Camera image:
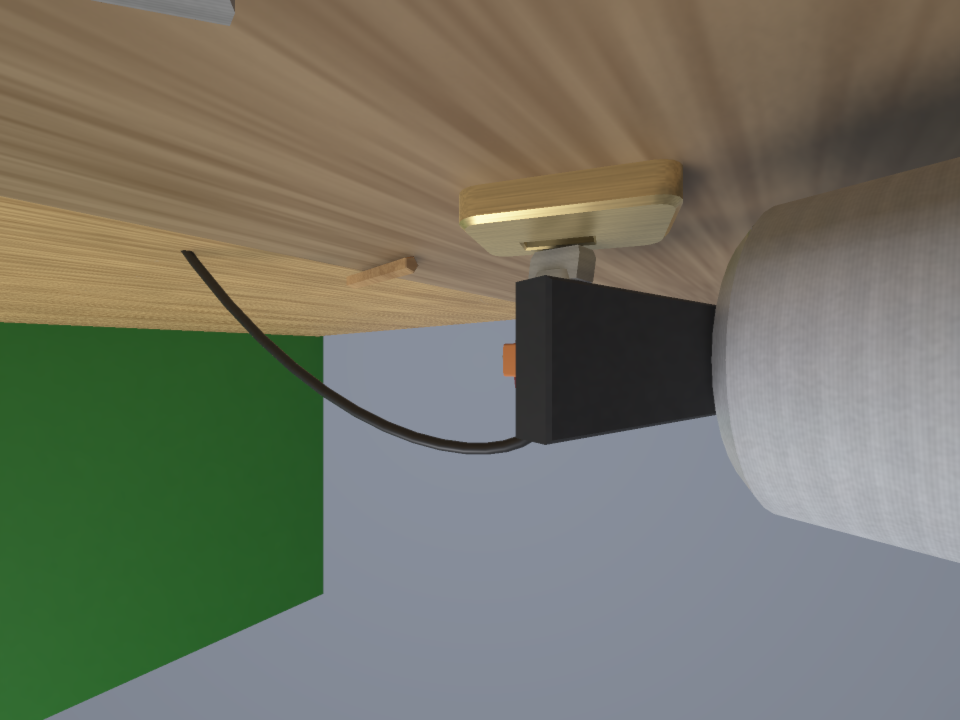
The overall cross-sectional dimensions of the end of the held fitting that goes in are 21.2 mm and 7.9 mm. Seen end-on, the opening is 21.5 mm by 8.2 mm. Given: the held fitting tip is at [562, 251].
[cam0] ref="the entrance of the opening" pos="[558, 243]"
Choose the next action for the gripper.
Swing the held fitting's tail end 6.9° right, pivoting on its tip. Twist it 36.1° clockwise, as seen from its tail end. Shift the held fitting 1.4 mm left and 4.2 mm closer to the camera. Then push it straight in.
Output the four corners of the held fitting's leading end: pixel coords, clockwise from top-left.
[534, 252], [578, 244], [592, 250], [549, 256]
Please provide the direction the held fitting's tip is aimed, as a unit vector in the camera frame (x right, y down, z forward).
[0.12, -0.99, -0.04]
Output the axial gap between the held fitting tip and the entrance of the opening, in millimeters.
1.3 mm
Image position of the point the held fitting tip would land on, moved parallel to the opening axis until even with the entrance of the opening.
[562, 247]
